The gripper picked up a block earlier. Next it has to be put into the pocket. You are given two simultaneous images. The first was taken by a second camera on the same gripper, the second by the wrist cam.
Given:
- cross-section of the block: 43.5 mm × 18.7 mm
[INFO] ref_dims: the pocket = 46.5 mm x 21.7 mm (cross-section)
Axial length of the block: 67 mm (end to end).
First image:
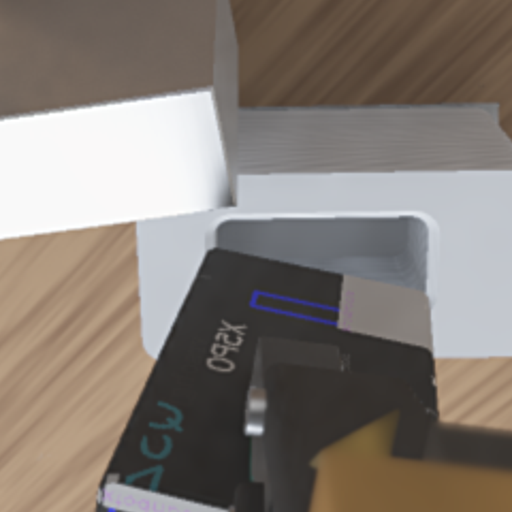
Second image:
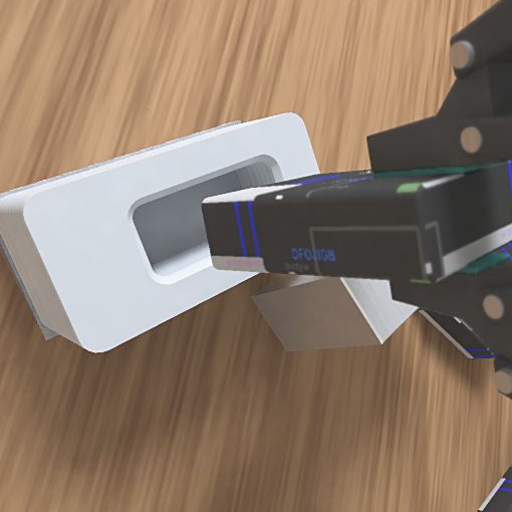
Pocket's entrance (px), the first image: [322, 267]
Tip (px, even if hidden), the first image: [309, 310]
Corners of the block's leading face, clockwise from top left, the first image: [209, 248], [427, 293], [409, 374], [197, 327]
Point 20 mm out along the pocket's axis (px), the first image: [330, 317]
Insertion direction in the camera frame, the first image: [0.00, -0.26, 0.97]
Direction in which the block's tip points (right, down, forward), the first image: [0.16, -0.22, 0.96]
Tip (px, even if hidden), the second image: [271, 217]
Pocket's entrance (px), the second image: [219, 215]
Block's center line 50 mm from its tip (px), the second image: [416, 214]
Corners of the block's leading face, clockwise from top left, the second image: [200, 201], [318, 175], [327, 231], [213, 268]
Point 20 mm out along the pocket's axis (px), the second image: [252, 215]
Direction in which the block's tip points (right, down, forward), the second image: [-0.79, 0.02, 0.62]
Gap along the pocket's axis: 22 mm
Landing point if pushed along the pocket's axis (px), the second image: [234, 217]
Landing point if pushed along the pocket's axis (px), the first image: [302, 257]
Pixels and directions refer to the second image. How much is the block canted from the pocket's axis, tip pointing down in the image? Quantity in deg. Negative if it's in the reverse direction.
1
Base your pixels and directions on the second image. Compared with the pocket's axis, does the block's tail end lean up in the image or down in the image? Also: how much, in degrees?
Up, 1°
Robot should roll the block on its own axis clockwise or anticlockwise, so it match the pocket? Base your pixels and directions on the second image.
anticlockwise
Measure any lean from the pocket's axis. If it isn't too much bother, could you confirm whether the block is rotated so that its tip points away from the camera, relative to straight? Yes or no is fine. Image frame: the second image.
No
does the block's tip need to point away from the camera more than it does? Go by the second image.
yes
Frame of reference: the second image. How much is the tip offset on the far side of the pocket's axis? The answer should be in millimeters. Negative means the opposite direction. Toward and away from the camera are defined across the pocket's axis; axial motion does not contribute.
5
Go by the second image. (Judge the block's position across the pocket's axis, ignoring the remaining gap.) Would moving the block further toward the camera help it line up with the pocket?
Yes
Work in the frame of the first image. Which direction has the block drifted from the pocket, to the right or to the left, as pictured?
It has drifted to the left.
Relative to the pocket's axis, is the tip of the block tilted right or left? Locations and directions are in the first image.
Right
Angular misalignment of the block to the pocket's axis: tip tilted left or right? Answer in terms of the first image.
Right
